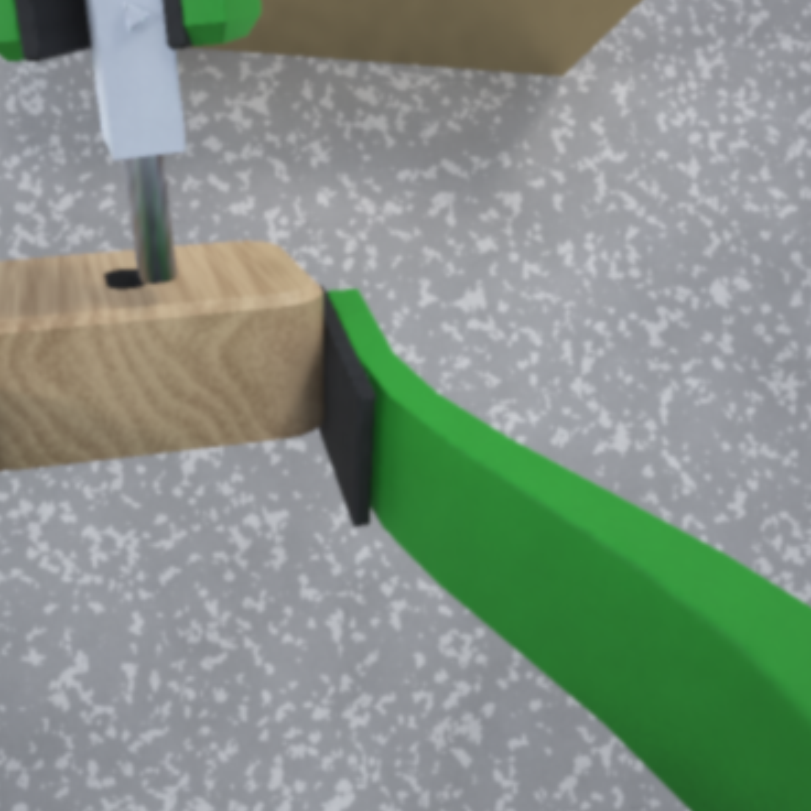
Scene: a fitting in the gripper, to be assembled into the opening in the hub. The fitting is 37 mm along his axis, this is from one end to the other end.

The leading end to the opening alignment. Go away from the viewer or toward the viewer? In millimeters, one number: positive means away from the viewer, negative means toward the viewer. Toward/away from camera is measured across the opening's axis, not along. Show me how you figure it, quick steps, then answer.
Leading end at (157, 273), opening at (125, 278)
Gap along the axis ≈ 2.7 mm
Pushed straight in, it lands at (158, 298)
Its miss has a component of 22.3 px toward the viewer
Scale that way ≈ 2.56 px/mm
Offset = 22.3 / 2.56 = 8.7 mm
=> 8.7
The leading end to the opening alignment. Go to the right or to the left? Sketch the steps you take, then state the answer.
Leading end at (157, 273), opening at (125, 278)
Gap along the axis ≈ 2.7 mm
Pushed straight in, it lands at (158, 298)
Its miss has a component of 31.8 px to the right
Scale that way ≈ 9.25 px/mm
Offset = 31.8 / 9.25 = 3.4 mm
=> Left
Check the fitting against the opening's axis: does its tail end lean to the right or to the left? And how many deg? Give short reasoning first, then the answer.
Leading end at (157, 273)
20 mm back along its center line: (133, 79)
If it were straight, that would be at (145, 78)
The difference has a component of 11.4 px to the left
At about 10.17 px/mm, that's 11.4 / 10.17 = 1.1 mm
Its tail end leans asin(1.1 / 20) = 3° that way, so its leading end points to the right
=> Left, 3°
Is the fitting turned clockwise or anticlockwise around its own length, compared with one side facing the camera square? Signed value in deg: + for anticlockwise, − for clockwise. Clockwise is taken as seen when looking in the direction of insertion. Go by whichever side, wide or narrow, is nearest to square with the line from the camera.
4
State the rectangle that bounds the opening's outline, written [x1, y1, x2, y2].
[103, 268, 147, 289]
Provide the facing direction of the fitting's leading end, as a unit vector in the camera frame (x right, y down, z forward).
[0.10, 0.96, 0.27]
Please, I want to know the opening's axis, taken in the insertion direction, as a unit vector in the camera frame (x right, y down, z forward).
[0.04, 0.97, 0.26]
